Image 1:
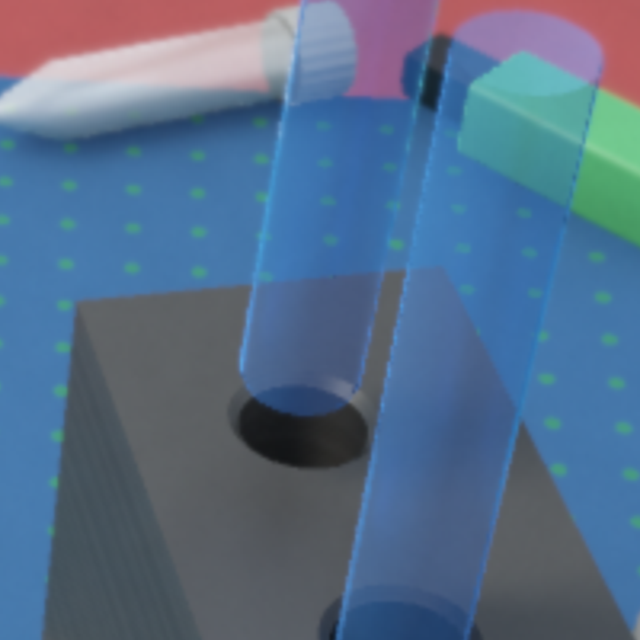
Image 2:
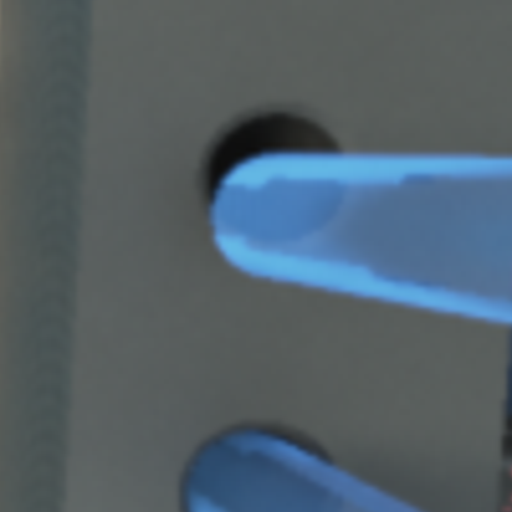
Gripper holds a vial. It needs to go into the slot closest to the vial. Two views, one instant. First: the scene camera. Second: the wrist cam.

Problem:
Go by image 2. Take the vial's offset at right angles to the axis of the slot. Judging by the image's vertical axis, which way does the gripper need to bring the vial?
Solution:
Up
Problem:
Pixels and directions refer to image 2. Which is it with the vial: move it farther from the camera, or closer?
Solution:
Move it farther from the camera, 2 mm.
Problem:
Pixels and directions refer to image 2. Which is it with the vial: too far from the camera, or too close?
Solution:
Too close to the camera, 2 mm.
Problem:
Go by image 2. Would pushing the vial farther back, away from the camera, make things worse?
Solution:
No
